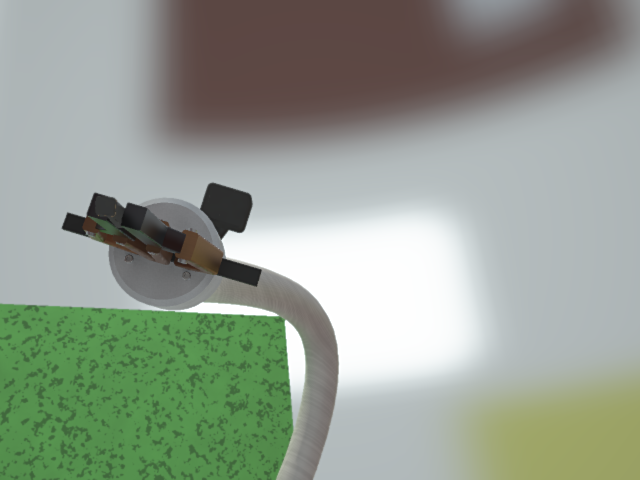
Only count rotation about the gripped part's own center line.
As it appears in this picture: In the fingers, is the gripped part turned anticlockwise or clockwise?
anticlockwise
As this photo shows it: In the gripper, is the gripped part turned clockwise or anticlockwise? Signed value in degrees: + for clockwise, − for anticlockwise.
-13
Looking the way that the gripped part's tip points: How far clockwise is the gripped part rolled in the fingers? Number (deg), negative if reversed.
13
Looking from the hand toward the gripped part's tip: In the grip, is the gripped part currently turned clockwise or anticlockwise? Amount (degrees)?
13 degrees clockwise
